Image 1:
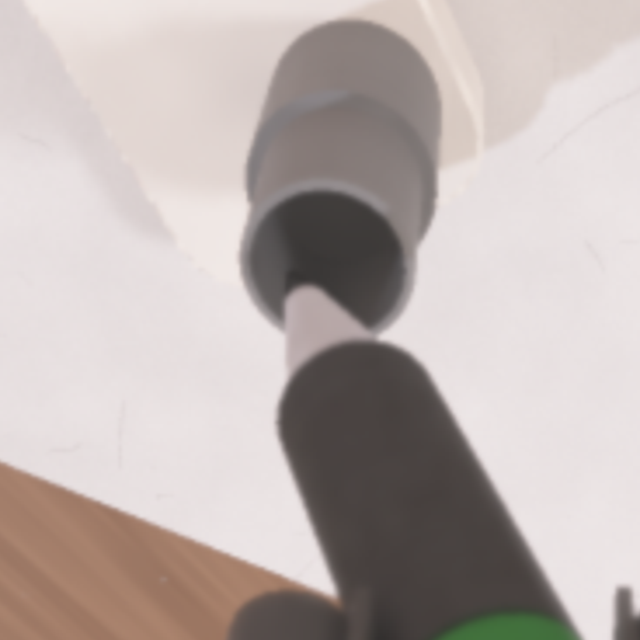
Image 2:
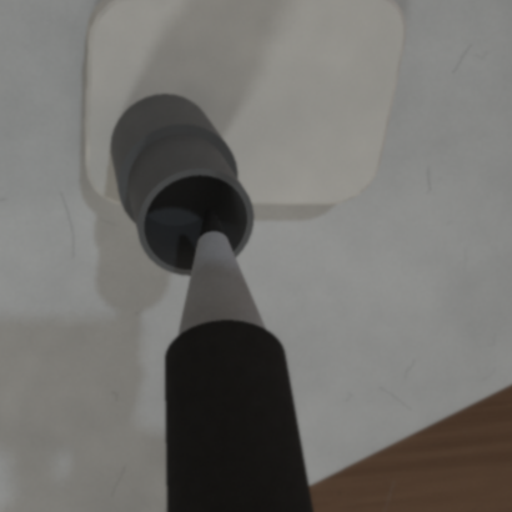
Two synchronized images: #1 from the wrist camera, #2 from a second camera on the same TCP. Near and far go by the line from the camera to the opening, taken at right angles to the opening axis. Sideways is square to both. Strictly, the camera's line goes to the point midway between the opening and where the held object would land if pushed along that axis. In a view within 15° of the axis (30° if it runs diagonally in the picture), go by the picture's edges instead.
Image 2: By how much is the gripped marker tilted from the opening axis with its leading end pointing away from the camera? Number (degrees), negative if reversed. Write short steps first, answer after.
Leading end at (209, 211)
50 mm back along its center line: (232, 446)
If it were straight, that would be at (286, 366)
The difference has a component of 66.1 px away from the camera
At about 6.72 px/mm, that's 66.1 / 6.72 = 9.8 mm
Its tail end leans asin(9.8 / 50) = 11° that way, so its leading end points towards the camera
Answer: -11
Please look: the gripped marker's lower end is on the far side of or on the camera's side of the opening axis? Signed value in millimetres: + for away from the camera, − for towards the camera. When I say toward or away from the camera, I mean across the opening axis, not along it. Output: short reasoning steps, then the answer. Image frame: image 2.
Image 2: leading end at (209, 211), opening at (195, 224)
Image 1: leading end at (292, 277), opening at (327, 266)
Let g be the gap along the axis, d the offset away from image 2's camera, and s the offset to the right in image 2
s ≈ 3.2 mm
In image 2 it looks -1.0 mm out along the axis: 0.41 g + 0.91 d - 0.03 s = -1.0
In image 1 it looks 2.0 mm out along the axis: 0.43 g - 0.83 d - 0.37 s = 2.0
Solving: g = 2.9 mm, d = -2.3 mm
Answer: -2.3
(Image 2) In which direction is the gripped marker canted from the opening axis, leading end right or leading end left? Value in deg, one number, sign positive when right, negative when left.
+12
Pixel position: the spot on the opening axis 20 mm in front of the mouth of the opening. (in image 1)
(313, 346)
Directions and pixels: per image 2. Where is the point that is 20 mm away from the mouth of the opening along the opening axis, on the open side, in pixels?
(215, 271)
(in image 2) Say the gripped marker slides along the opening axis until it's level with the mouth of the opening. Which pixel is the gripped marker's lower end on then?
(206, 205)
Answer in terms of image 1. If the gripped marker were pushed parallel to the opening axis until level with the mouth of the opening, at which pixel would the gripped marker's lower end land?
(294, 265)
